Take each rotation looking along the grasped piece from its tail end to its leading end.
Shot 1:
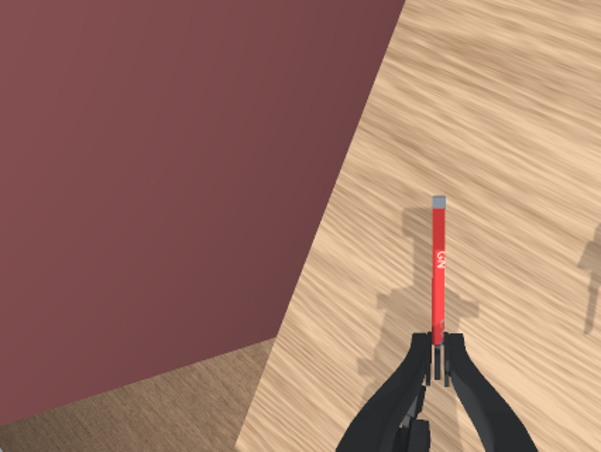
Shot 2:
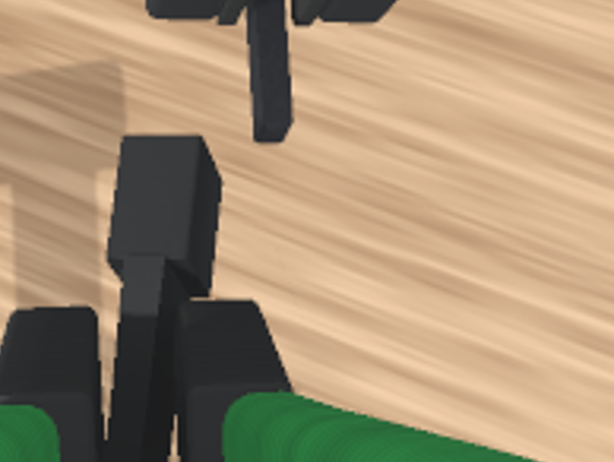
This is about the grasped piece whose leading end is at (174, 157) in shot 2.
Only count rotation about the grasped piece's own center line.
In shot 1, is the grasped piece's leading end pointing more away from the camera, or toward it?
Toward
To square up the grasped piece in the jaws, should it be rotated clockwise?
Yes
